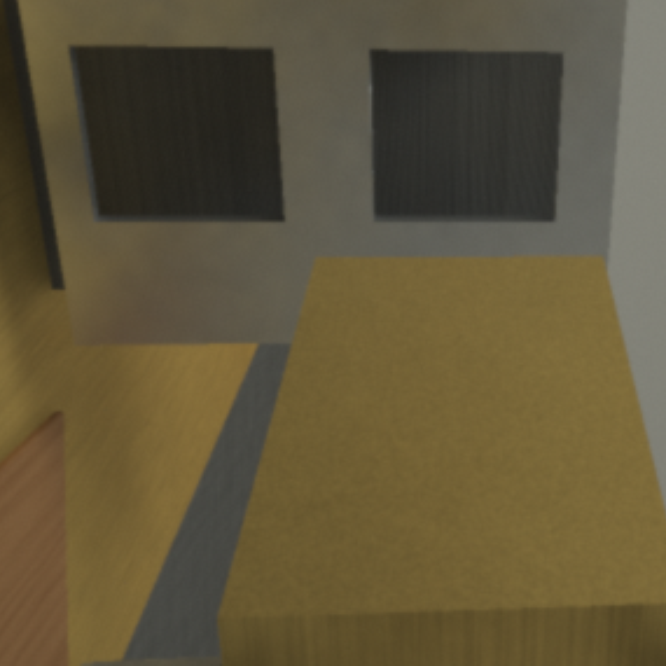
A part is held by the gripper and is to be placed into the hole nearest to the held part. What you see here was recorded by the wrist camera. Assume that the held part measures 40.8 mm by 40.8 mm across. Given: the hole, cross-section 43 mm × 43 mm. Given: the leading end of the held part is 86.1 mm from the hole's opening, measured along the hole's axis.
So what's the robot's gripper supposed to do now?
Shift the part 1 mm right. Then guide it straight in.
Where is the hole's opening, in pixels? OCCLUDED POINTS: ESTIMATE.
x=466, y=139
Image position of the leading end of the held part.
x=460, y=375
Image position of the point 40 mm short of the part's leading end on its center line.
x=457, y=595
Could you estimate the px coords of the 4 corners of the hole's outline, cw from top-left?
x=368, y=49, x=563, y=52, x=555, y=222, x=373, y=222
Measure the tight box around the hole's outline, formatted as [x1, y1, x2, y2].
[368, 49, 563, 222]
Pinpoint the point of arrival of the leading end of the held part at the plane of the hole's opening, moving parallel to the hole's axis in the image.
x=462, y=139
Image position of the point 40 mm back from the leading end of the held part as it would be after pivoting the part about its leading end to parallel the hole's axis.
x=457, y=597
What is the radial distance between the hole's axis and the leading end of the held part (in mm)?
1 mm
